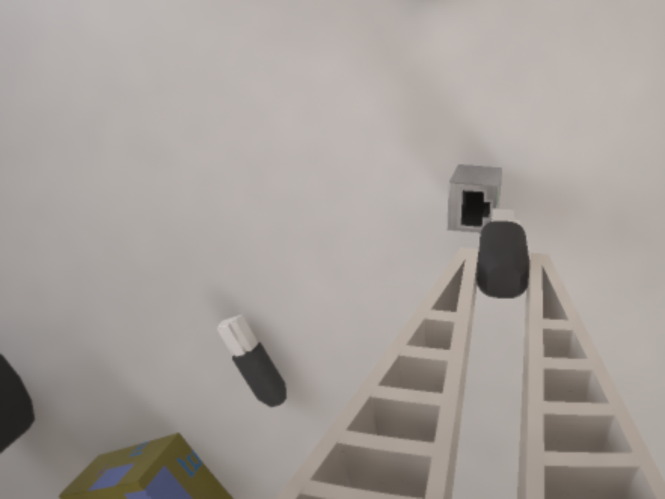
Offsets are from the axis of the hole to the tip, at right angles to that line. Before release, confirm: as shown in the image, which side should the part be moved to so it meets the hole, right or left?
Left
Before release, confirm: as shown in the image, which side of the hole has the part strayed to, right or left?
Right
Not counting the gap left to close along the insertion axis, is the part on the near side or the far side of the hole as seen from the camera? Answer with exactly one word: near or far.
far
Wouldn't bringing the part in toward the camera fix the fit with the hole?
Yes
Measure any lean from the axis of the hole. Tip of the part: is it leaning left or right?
Left.
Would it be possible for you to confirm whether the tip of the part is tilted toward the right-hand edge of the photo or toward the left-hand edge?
It is tilted toward the left-hand edge.
